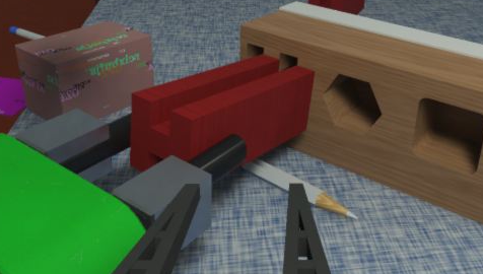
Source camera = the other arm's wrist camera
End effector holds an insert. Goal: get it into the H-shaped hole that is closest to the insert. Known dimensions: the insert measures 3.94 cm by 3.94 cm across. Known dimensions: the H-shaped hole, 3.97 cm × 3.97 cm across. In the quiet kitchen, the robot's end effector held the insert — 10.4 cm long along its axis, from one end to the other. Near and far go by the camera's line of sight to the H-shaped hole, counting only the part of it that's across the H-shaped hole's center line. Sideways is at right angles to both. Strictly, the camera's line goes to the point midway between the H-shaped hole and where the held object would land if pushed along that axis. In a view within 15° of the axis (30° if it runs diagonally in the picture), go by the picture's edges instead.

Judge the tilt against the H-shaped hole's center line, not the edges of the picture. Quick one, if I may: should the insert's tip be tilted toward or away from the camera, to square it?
Toward

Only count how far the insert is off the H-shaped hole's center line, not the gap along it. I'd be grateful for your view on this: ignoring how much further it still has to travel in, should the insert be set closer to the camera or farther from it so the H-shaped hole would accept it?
farther

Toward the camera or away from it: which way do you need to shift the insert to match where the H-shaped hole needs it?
Away

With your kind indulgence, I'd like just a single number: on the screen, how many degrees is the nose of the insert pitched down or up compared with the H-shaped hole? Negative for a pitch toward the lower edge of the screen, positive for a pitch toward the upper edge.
-5°

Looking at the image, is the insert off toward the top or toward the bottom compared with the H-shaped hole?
It's off toward the bottom of the image.

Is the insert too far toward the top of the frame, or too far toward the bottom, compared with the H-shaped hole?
Too far toward the bottom

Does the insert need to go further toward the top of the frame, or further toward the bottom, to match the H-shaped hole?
Further toward the top
